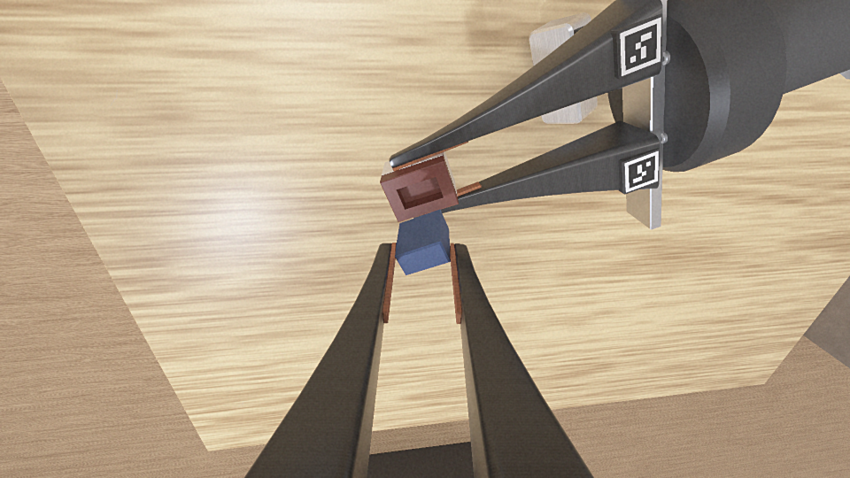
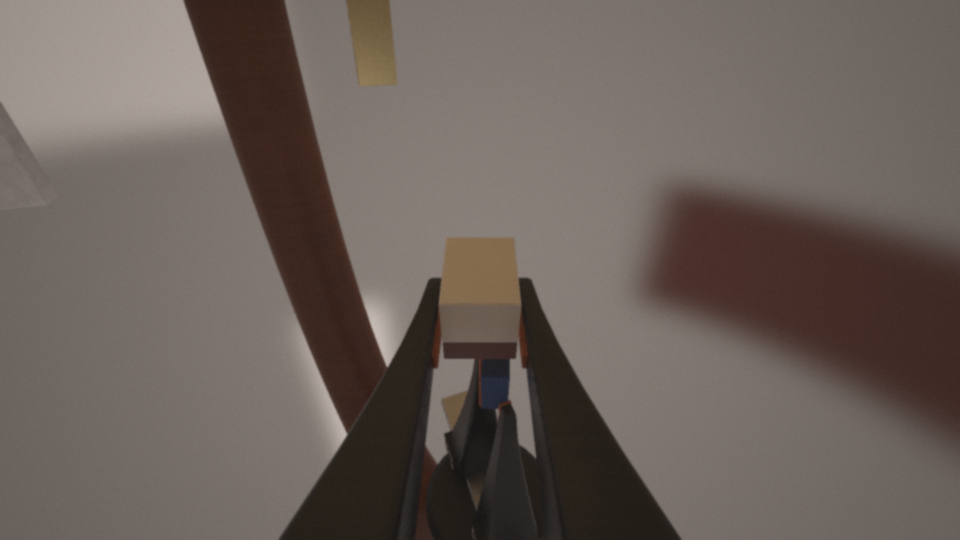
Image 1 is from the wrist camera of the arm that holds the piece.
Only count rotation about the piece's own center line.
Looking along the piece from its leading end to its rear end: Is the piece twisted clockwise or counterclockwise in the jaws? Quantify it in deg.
24° clockwise
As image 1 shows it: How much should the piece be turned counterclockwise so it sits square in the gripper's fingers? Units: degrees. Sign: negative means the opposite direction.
-24
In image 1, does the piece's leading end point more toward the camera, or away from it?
away
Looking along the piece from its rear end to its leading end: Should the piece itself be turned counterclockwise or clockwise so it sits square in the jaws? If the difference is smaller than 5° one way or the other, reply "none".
clockwise
